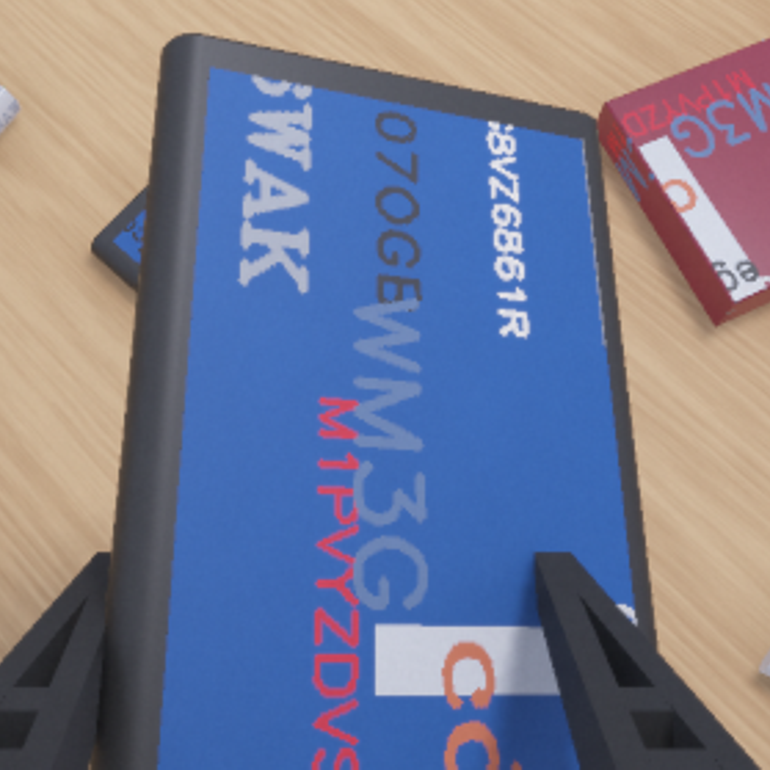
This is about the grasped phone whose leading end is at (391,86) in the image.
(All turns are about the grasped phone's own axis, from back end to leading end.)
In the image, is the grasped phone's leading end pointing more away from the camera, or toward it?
away
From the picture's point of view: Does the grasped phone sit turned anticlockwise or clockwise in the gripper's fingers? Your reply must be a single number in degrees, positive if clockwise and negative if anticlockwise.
25
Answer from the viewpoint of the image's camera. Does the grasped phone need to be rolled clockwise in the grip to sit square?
no
